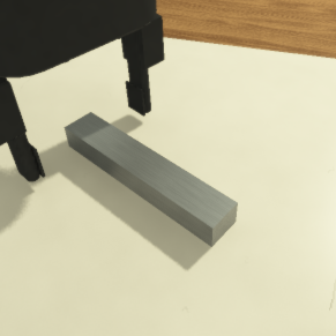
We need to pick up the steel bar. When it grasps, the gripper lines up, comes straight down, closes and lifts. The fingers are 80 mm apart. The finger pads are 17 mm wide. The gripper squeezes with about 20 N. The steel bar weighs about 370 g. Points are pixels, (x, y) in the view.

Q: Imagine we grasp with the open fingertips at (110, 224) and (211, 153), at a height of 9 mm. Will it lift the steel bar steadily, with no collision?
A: Yes.
